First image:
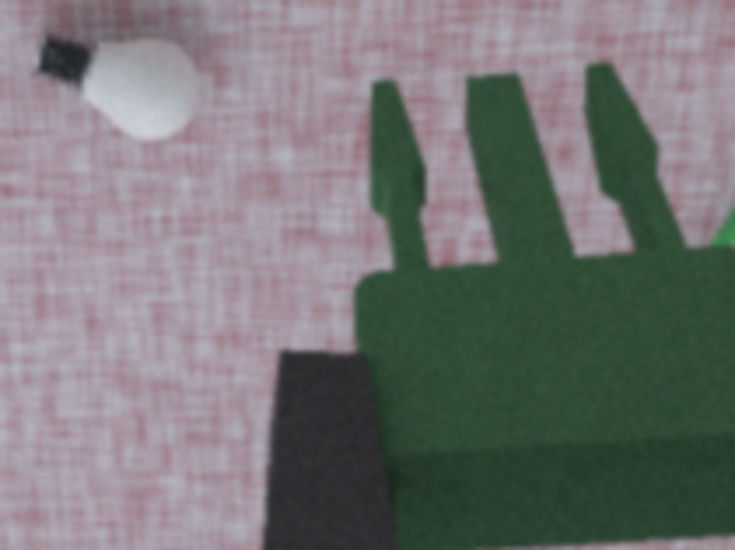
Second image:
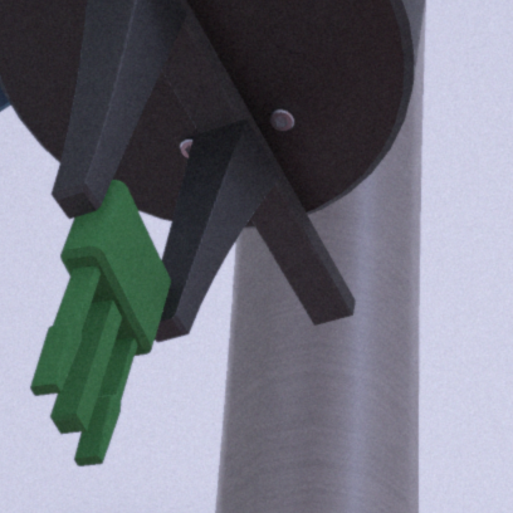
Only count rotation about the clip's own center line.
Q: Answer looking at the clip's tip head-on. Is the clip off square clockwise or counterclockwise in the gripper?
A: clockwise

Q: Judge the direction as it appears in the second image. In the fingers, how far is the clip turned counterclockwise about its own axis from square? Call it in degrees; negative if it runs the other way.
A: -9

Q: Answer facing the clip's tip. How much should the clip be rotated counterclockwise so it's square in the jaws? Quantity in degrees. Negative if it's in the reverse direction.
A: +9

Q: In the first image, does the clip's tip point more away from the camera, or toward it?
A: away
